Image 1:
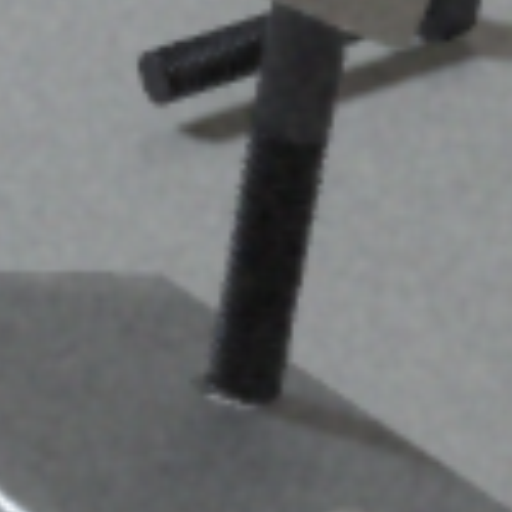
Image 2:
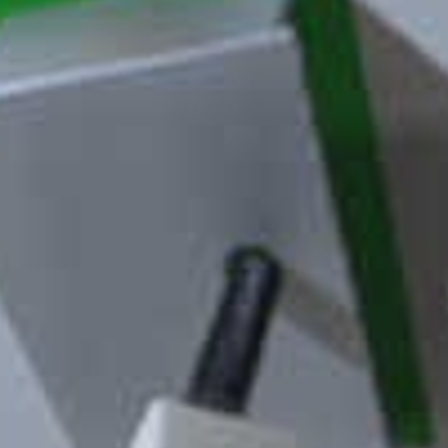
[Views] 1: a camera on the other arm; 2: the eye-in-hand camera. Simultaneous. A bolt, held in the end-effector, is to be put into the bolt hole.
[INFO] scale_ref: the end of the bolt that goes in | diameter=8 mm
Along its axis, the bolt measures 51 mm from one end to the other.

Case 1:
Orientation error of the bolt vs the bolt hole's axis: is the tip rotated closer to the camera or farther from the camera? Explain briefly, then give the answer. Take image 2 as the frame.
Tip at (257, 274)
20 mm back along its center line: (225, 371)
If it were straight, that would be at (235, 367)
The difference has a component of 6.6 px farther from the camera
At about 5.67 px/mm, that's 6.6 / 5.67 = 1.2 mm
Its tail end leans asin(1.2 / 20) = 3° that way, so its tip points closer to the camera
Final answer: Closer

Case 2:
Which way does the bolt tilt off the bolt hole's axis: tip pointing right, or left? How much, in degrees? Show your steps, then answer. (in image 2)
Tip at (257, 274)
20 mm back along its center line: (225, 371)
If it were straight, that would be at (235, 367)
The difference has a component of 8.5 px left
At about 7.73 px/mm, that's 8.5 / 7.73 = 1.1 mm
Its tail end leans asin(1.1 / 20) = 3° that way, so its tip points right
Final answer: Right, 3°
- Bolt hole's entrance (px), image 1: (231, 390)
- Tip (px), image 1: (242, 389)
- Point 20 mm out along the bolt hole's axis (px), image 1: (275, 199)
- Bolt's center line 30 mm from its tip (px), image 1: (295, 100)
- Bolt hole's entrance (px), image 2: (251, 270)
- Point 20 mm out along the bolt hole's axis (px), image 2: (229, 362)
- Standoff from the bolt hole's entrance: 0.4 mm
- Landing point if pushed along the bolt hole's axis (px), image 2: (257, 272)
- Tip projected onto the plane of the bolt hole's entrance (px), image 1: (241, 393)

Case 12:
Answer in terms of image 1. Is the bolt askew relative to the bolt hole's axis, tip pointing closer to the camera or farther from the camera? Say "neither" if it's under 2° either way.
Farther

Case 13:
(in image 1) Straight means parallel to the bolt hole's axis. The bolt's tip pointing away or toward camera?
away
